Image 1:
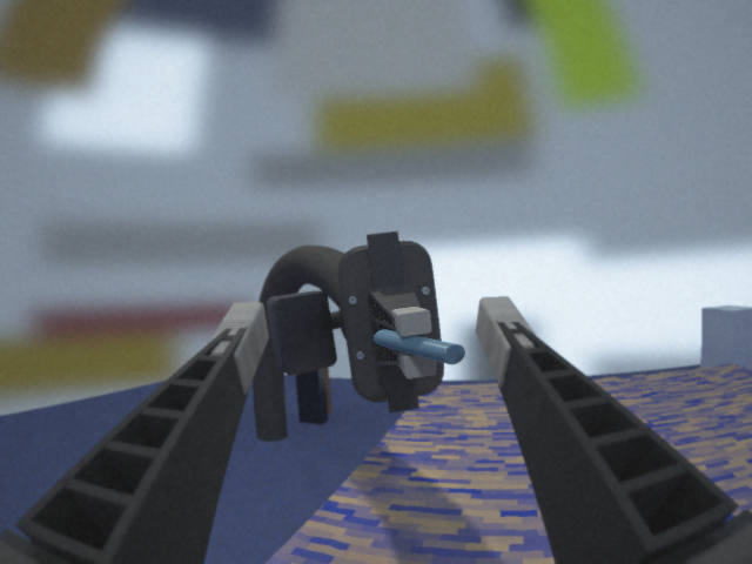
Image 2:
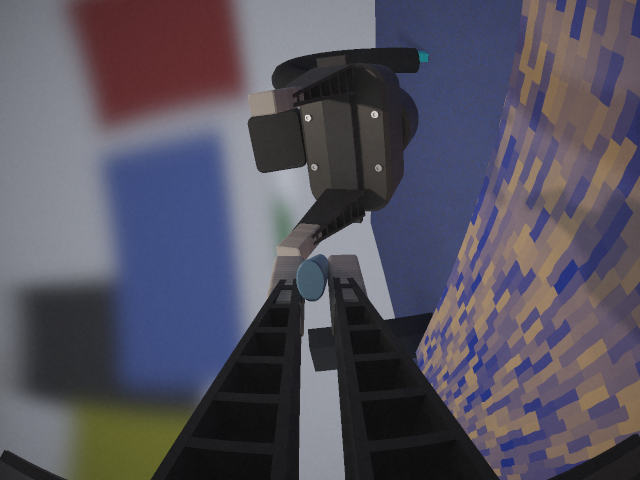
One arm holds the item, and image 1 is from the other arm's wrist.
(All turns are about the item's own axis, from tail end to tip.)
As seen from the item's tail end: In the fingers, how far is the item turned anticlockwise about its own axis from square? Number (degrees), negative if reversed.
5
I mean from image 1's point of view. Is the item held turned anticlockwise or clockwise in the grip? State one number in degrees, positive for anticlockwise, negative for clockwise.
-5
